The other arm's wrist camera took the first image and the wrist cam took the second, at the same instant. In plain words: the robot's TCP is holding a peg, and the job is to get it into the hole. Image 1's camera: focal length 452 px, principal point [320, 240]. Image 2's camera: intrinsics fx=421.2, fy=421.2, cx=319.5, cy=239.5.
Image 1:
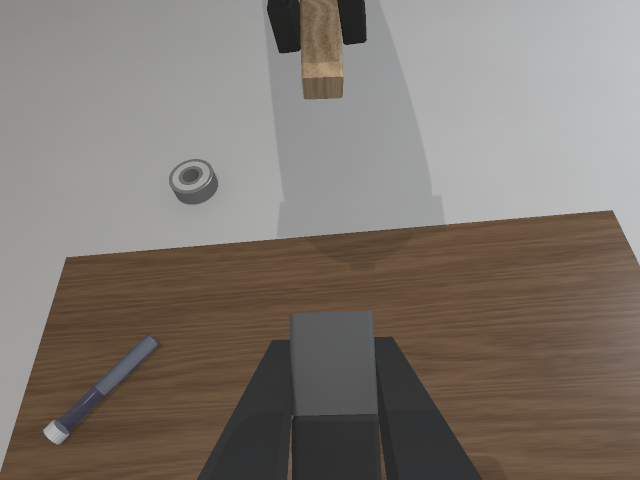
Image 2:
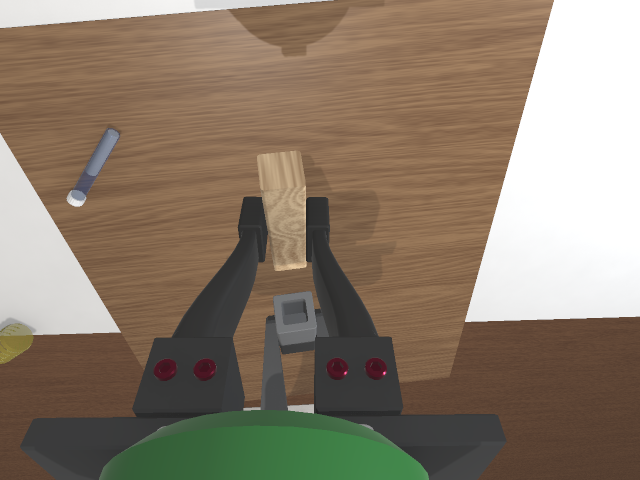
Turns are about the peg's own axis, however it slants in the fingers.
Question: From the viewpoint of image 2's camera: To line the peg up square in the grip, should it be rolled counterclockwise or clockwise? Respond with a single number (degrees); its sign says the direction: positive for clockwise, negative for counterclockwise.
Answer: 8
